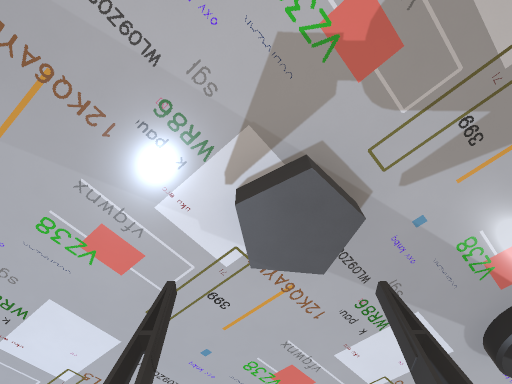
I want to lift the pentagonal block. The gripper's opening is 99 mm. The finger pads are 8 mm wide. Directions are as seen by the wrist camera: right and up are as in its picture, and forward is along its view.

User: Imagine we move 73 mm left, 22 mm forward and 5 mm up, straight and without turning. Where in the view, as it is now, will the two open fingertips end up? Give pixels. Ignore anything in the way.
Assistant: (55, 267) and (233, 267)

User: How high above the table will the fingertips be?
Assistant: 44 mm

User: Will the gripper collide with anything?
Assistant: No
